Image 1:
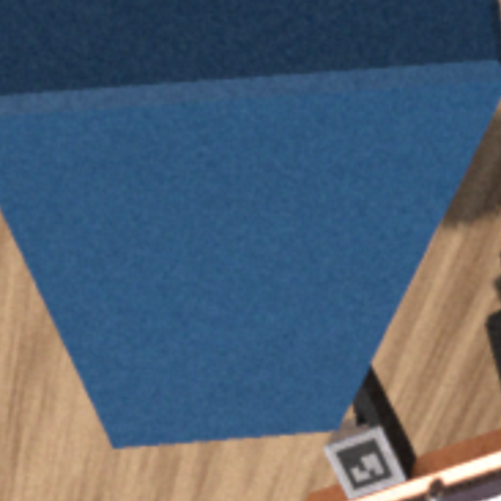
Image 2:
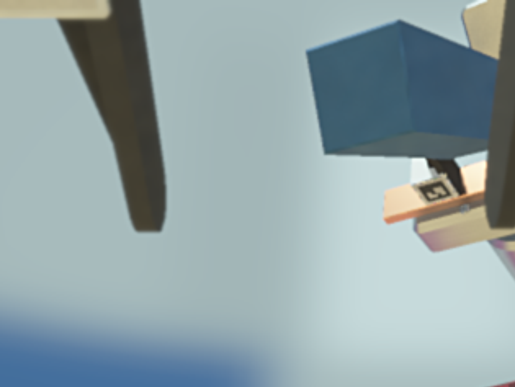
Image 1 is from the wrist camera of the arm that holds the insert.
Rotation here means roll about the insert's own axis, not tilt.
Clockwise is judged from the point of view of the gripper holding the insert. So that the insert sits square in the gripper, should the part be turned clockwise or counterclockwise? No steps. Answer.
clockwise

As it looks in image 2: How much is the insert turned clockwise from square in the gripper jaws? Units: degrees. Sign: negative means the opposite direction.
4

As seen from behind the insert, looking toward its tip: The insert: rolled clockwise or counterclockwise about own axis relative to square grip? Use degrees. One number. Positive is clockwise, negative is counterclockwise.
-4
